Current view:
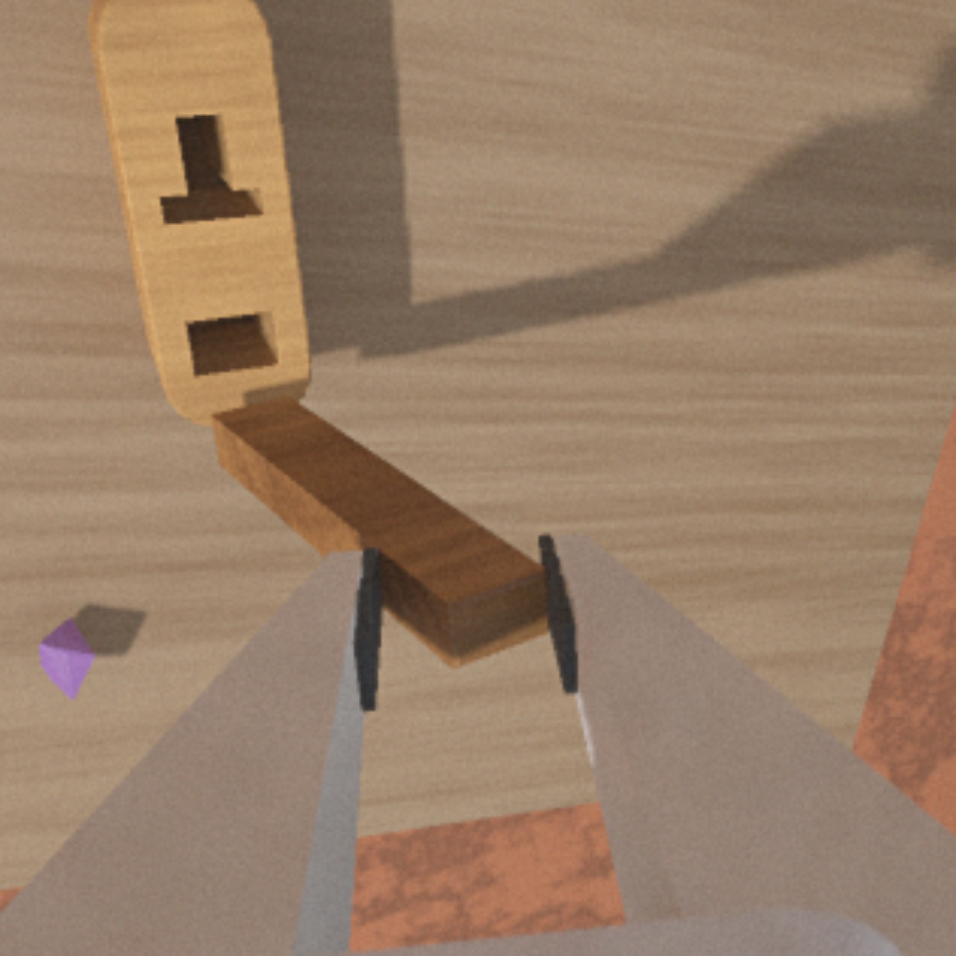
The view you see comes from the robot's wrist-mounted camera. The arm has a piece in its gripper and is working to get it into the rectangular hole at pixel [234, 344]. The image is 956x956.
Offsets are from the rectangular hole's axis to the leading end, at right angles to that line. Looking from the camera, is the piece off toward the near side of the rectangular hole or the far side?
Far side
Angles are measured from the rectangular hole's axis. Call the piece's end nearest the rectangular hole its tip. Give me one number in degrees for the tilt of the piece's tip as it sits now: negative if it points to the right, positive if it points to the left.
+12°
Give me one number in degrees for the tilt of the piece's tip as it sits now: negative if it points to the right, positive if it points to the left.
+12°
